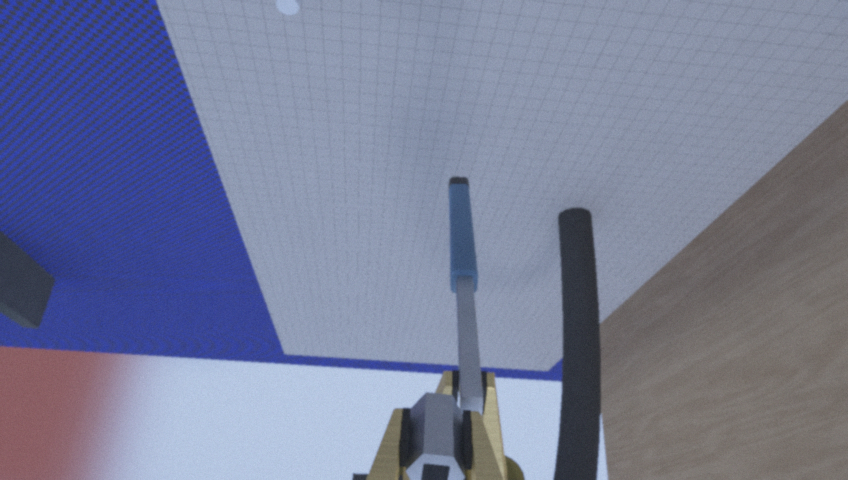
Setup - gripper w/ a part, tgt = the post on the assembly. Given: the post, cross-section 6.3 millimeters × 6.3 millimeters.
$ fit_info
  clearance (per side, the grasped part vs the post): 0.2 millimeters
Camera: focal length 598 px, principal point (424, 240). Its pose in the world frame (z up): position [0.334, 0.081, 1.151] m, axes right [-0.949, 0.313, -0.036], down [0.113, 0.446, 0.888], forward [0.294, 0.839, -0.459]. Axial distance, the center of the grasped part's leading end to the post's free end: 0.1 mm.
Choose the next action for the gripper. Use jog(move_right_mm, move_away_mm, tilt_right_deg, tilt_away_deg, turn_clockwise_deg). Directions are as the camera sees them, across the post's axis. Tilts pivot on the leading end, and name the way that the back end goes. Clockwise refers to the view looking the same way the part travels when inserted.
jog(10.0, -1.4, 0, 0, -5)
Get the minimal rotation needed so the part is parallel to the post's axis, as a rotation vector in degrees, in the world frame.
[0, 0, 0]
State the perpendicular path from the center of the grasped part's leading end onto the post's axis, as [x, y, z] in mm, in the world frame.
[-9.9, 1.5, -1.2]
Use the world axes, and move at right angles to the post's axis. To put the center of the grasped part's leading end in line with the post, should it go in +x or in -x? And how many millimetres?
9.9 mm -x
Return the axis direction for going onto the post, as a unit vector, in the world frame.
[0.19, 0.58, -0.80]
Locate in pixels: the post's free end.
(471, 405)
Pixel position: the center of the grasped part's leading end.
(436, 410)
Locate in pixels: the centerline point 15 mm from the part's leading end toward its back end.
(435, 449)
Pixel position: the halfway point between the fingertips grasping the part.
(436, 416)
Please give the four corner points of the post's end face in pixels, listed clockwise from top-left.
(460, 396), (483, 397), (481, 415), (459, 414)
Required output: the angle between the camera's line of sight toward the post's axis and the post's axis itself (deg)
40.9
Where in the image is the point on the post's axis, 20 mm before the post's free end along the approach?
(474, 459)
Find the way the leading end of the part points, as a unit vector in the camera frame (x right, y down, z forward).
[0.03, -0.43, 0.90]
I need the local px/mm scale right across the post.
3.5
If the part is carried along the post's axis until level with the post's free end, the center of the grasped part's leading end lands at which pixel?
(436, 410)
